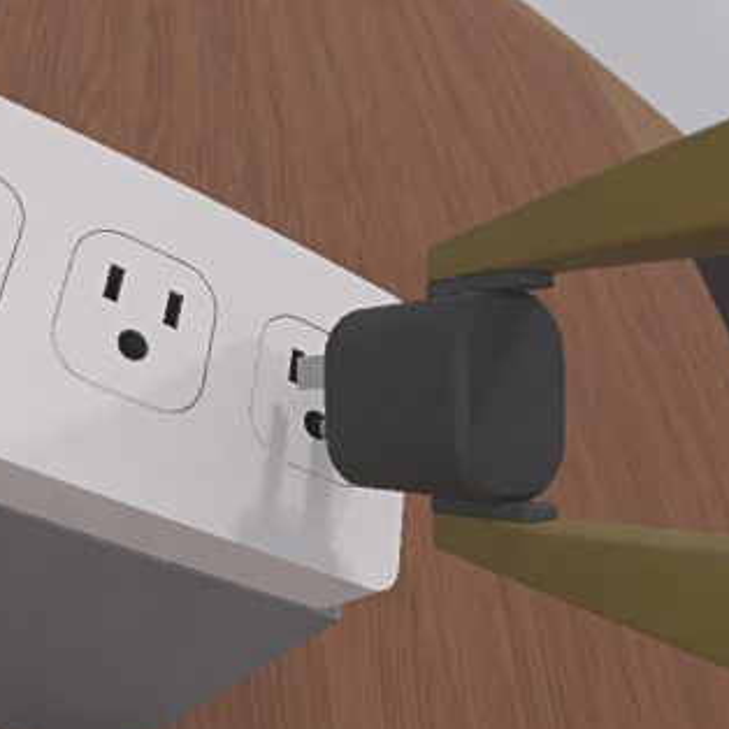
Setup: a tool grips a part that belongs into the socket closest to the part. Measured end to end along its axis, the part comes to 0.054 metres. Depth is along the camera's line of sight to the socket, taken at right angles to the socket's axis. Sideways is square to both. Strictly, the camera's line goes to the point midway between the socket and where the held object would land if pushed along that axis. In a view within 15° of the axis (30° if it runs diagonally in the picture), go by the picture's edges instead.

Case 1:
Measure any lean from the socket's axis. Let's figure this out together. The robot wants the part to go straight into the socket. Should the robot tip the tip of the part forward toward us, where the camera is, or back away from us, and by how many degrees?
Forward toward us, 15 degrees.
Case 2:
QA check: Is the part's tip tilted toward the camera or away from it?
The tip is tilted 15° away from the camera.
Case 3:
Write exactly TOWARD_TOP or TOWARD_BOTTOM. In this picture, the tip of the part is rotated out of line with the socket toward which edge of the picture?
TOWARD_TOP
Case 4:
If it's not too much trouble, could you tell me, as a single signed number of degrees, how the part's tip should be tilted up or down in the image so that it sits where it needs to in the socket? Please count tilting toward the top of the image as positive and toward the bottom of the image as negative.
-15°
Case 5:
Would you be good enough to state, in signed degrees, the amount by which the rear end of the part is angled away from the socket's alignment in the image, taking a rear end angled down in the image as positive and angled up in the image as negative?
+15°
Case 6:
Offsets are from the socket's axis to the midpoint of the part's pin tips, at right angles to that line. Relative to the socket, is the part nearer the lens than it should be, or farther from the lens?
Nearer
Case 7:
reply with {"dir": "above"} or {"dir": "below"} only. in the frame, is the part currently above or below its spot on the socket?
{"dir": "below"}
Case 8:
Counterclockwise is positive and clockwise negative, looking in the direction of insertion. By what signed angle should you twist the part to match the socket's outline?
-23°
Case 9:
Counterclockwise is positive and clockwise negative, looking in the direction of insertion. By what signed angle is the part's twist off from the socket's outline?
+23°
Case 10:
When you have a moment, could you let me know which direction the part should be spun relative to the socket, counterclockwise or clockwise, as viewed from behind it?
Clockwise
